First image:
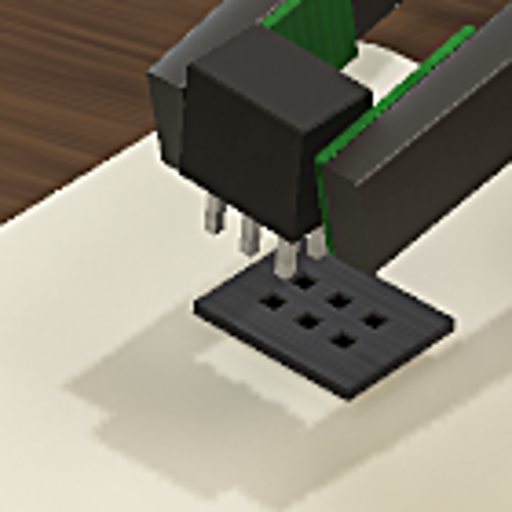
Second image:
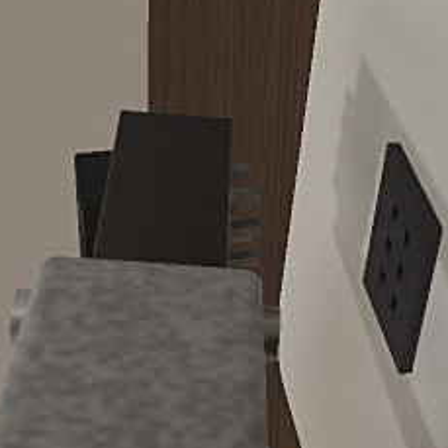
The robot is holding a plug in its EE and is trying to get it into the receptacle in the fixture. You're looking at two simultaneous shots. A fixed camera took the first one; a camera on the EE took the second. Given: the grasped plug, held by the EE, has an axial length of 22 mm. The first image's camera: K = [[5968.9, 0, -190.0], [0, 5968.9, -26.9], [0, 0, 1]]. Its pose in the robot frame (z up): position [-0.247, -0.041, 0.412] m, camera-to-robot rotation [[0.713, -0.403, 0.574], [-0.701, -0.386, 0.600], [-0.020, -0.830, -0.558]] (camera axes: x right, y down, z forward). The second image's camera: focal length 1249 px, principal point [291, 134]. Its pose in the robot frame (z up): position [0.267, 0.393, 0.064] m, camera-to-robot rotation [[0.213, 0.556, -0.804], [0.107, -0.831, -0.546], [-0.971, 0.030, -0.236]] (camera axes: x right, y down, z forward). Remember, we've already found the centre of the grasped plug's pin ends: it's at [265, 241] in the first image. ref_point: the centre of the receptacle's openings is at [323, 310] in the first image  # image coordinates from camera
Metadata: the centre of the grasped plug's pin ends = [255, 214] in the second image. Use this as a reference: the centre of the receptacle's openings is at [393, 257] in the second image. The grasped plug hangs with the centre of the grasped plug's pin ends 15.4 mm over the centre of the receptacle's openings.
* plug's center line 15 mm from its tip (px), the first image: [275, 130]
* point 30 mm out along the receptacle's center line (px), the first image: [331, 85]
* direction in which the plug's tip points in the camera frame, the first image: [-0.03, 0.80, 0.59]
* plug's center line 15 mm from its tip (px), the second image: [138, 226]
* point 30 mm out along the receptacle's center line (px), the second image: [152, 271]
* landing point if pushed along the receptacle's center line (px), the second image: [369, 209]
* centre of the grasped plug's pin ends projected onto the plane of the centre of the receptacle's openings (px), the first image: [262, 355]
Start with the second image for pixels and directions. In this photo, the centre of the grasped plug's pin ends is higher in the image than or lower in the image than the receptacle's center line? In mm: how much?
6.3 mm higher
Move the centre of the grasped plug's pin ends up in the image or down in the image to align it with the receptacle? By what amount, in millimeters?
6.3 mm down
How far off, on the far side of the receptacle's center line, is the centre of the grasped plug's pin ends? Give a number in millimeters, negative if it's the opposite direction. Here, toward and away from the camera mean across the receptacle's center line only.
8.7
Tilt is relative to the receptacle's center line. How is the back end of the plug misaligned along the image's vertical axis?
Tilted down
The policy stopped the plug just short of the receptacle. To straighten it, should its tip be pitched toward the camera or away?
Its tip should be pitched away from the camera.
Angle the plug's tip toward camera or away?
away
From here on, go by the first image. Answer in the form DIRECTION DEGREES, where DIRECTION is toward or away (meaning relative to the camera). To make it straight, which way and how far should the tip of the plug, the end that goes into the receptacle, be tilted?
toward 2
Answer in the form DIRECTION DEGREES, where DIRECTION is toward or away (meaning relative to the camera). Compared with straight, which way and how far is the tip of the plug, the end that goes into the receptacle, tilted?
away 2
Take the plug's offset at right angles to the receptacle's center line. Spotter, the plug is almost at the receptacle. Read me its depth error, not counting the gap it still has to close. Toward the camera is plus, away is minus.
+8.6 mm
